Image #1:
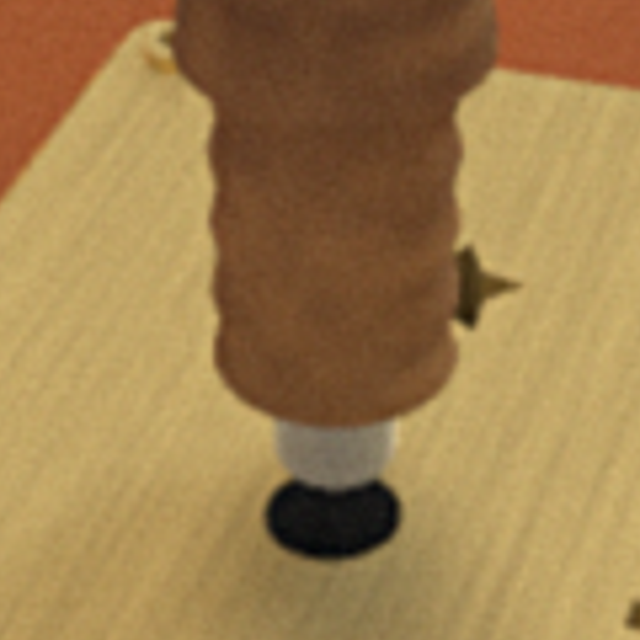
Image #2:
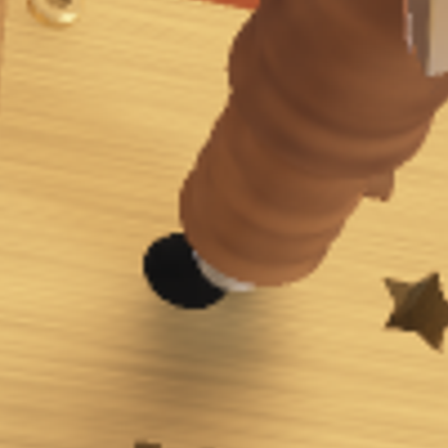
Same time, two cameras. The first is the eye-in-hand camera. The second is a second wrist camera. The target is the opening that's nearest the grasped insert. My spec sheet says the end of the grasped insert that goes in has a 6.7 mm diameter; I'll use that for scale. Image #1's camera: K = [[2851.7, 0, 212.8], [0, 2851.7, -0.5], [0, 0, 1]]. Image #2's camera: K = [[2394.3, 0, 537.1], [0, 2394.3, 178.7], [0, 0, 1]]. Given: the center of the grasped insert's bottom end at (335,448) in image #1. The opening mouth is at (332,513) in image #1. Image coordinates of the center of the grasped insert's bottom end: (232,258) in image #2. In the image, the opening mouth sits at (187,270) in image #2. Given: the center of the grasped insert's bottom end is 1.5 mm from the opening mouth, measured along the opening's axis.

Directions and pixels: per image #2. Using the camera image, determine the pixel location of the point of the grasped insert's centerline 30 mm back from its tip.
(345,62)
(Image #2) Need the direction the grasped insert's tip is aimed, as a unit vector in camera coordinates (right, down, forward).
[-0.38, 0.52, 0.76]
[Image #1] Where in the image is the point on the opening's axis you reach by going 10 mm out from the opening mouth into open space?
(324,368)
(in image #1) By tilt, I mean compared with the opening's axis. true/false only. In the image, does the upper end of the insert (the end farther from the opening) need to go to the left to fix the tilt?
true
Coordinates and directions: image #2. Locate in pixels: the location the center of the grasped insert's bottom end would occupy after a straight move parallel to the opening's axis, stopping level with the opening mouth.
(227,267)
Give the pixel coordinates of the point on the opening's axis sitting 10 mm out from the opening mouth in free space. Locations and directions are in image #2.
(219,206)
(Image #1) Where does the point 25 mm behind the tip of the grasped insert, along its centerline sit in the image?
(334,67)
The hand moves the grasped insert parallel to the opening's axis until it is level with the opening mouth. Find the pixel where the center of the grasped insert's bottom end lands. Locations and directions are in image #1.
(336,469)
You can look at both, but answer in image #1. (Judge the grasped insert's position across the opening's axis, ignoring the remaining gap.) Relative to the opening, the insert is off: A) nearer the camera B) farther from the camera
B
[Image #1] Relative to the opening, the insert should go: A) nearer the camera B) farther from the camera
A
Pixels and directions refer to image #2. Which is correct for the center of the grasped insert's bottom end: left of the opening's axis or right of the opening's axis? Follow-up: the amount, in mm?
Right, 2.9 mm
